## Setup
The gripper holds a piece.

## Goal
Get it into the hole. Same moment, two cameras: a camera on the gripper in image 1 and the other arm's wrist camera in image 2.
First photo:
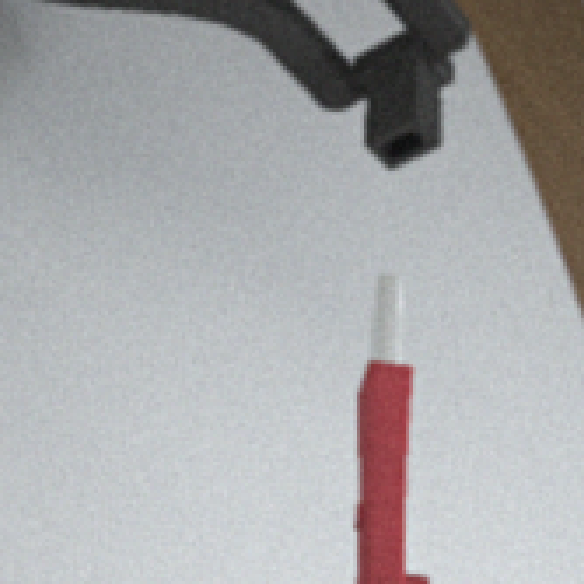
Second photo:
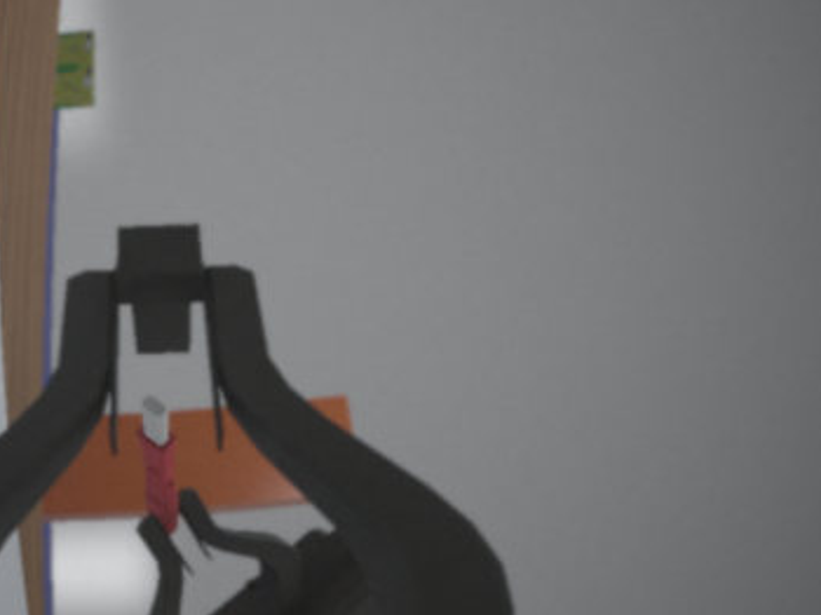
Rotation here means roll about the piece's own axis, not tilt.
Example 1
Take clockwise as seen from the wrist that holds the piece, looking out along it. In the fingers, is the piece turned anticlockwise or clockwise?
clockwise
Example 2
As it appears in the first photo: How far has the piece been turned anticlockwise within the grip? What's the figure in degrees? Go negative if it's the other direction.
-12
